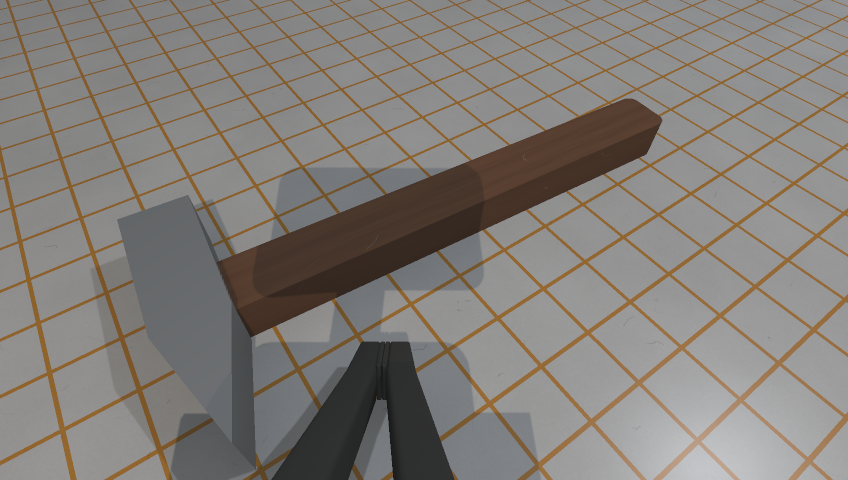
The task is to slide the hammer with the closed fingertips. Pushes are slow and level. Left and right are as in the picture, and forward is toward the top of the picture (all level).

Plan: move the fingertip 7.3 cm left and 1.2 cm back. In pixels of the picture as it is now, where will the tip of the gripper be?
[145, 392]

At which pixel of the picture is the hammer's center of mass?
[232, 288]

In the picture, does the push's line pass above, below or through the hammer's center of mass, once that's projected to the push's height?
Below it

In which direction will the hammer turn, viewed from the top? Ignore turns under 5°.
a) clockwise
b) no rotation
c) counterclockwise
a
